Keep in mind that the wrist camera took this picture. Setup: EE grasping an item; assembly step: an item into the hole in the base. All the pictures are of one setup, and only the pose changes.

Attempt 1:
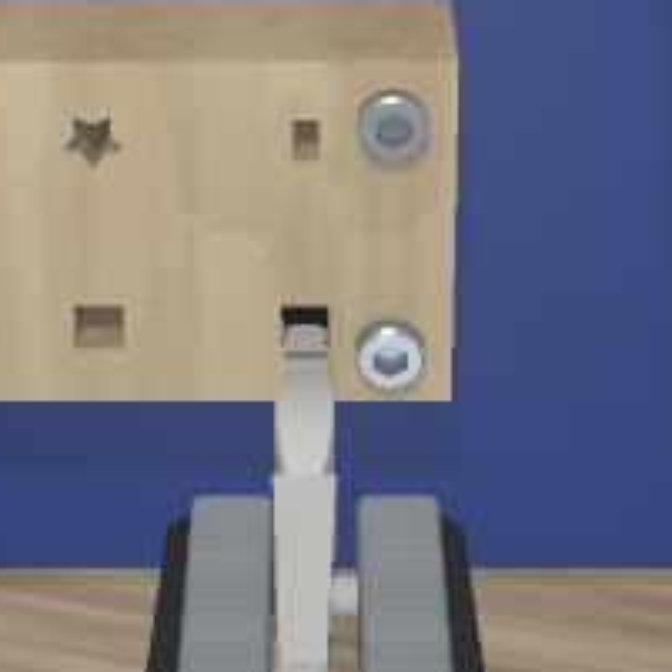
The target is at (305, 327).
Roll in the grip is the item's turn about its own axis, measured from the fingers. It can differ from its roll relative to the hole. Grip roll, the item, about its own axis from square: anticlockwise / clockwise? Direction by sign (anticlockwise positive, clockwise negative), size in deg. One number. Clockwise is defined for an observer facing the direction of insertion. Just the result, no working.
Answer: 0
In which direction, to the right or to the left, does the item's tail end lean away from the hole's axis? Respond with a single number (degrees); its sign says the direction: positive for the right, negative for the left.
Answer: 0
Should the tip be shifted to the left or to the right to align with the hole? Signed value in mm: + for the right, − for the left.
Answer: 0.0
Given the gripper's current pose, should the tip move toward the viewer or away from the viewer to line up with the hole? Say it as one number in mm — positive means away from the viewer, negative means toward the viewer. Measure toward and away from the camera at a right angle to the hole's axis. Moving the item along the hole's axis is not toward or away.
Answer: 0.0
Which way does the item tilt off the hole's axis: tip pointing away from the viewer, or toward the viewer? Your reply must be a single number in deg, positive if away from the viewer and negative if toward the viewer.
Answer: 0
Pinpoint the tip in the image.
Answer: (305, 332)
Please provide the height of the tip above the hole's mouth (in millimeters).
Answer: 0.8

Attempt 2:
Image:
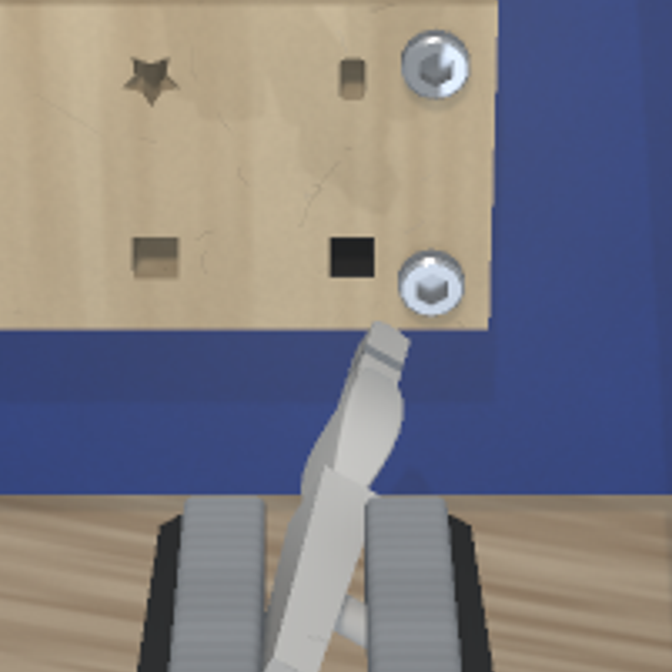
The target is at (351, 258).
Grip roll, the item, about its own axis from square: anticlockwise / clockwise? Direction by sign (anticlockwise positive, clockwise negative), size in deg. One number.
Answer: -26
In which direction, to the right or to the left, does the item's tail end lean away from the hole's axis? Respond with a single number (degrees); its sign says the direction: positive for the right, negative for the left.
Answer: -12
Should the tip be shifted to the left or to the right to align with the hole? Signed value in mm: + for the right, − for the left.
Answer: -2.9
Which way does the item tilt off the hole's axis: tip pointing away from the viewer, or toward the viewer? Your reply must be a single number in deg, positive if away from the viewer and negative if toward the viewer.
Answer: 0
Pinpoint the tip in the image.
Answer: (386, 332)
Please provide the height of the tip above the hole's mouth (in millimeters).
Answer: 12.1

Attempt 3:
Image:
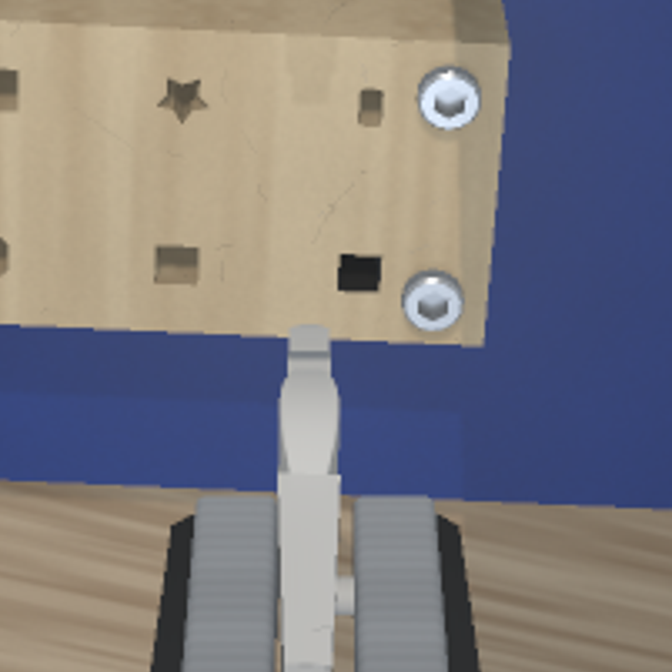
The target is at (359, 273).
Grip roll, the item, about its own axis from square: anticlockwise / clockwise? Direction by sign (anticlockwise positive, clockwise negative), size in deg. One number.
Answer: -1
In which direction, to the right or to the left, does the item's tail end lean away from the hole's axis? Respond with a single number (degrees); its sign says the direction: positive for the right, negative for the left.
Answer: 0
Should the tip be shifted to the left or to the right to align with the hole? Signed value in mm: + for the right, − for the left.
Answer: 4.8
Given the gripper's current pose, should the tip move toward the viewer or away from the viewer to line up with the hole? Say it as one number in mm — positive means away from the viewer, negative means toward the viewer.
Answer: 8.8
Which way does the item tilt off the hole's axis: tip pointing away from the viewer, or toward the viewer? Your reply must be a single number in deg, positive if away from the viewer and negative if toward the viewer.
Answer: 0
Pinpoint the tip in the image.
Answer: (309, 332)
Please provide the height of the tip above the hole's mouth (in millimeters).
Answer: 23.1
